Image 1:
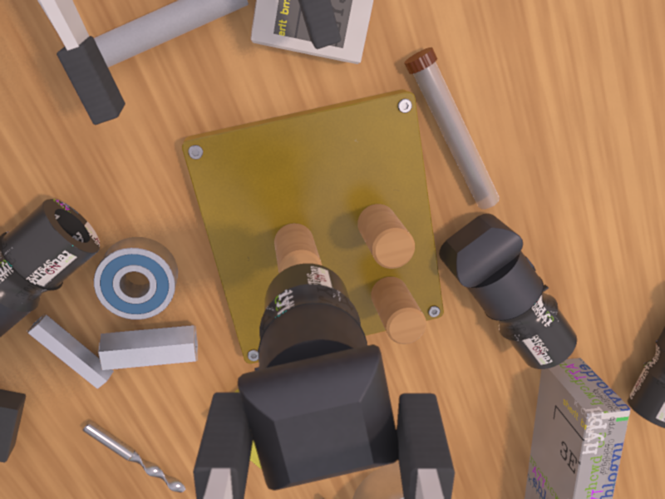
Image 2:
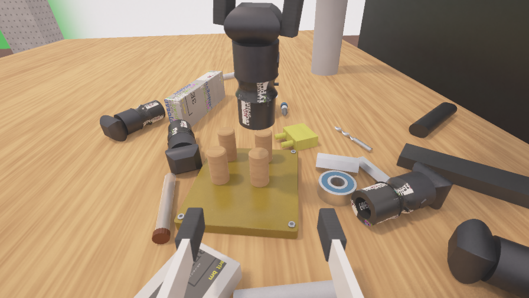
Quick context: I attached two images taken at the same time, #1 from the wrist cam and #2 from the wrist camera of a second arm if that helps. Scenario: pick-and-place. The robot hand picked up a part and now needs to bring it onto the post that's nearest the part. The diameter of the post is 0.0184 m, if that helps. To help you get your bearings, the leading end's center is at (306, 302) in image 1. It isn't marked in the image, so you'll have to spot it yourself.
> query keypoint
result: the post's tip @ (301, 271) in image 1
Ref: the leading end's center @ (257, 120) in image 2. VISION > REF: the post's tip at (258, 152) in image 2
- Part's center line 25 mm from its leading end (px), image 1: (310, 332)
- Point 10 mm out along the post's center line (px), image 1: (303, 281)
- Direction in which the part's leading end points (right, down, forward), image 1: [-0.09, -0.30, 0.95]
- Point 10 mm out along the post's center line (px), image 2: (258, 142)
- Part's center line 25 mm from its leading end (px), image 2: (256, 92)
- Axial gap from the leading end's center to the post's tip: 34 mm
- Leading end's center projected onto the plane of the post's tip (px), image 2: (258, 153)
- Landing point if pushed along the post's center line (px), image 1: (298, 265)

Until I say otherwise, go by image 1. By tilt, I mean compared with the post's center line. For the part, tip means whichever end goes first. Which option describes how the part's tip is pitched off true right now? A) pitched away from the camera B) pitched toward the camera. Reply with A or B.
A

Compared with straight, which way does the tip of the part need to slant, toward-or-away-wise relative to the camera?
Toward the camera

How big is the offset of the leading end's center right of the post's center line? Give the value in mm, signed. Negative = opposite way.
-1

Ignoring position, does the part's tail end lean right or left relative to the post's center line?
Left

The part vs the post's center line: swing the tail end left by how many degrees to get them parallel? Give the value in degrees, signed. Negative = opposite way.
-2.2

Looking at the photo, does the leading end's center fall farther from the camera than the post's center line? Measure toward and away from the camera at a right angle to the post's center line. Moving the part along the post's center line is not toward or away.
No

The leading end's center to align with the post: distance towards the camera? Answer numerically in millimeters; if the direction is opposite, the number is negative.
-3

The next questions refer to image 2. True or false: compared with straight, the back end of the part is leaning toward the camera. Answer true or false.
true

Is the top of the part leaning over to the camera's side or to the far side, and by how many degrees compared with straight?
To the camera's side, 4.9 degrees.

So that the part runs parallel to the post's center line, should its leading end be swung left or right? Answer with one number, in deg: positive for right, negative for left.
1.5
